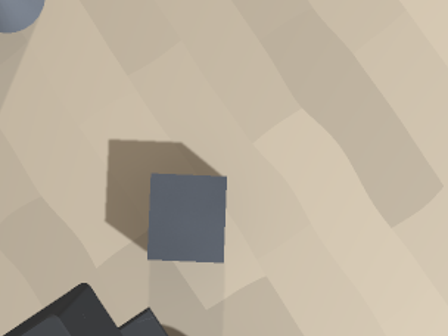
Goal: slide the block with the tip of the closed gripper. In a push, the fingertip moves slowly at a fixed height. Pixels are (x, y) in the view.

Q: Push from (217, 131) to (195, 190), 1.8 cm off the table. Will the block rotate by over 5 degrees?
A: No
